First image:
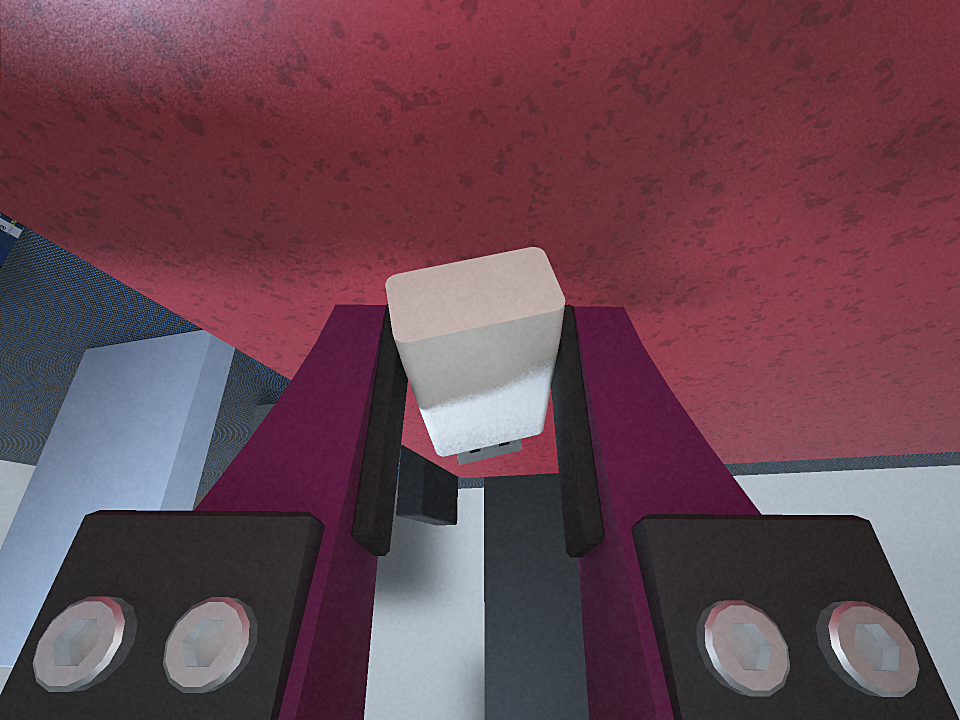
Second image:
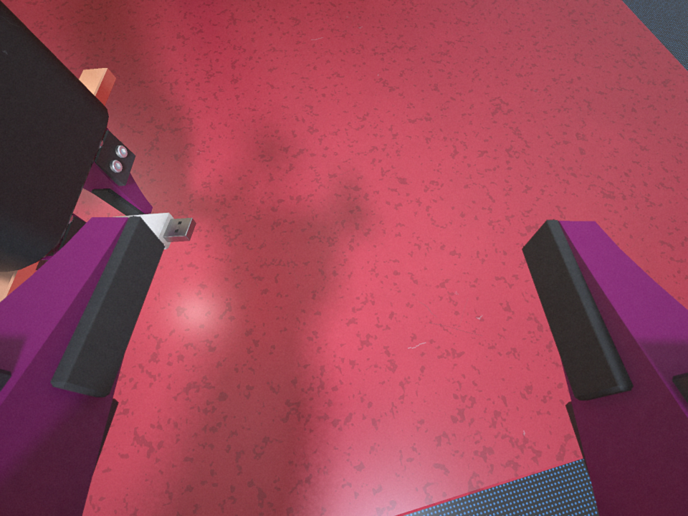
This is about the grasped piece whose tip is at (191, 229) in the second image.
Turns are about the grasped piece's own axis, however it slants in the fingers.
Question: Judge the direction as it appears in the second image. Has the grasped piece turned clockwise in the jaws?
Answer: Yes
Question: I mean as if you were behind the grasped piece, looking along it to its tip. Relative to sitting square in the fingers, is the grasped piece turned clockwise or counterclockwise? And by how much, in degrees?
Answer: Counterclockwise, 13.1°
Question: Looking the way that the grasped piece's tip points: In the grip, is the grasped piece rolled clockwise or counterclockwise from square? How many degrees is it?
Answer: Counterclockwise, 13.1°
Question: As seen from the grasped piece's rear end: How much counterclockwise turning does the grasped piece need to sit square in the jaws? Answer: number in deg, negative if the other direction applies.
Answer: -13.1
